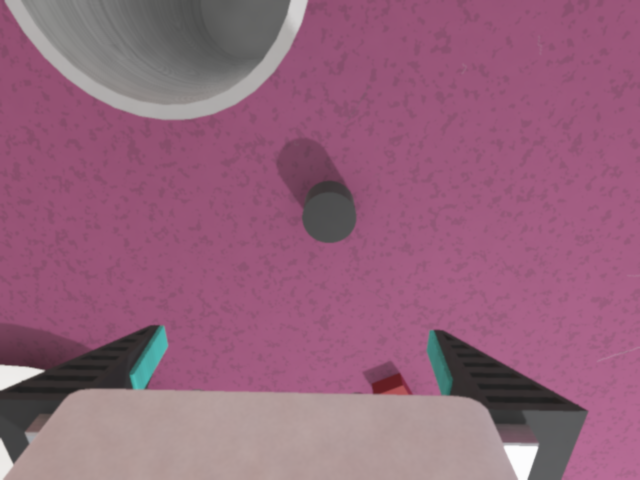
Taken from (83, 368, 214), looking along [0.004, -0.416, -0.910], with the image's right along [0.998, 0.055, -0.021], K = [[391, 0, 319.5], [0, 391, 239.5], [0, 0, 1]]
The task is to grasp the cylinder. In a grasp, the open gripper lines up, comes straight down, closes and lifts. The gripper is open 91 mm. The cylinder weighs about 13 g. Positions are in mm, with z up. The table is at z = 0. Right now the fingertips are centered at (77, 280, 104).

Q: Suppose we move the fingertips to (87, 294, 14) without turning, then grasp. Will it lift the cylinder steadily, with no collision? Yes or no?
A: Yes

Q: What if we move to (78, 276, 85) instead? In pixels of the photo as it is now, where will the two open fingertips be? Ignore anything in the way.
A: (187, 313) and (417, 317)

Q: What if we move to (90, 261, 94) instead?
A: (214, 360) and (447, 364)

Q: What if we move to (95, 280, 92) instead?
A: (225, 317) and (467, 322)

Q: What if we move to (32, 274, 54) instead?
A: (112, 272) and (304, 275)
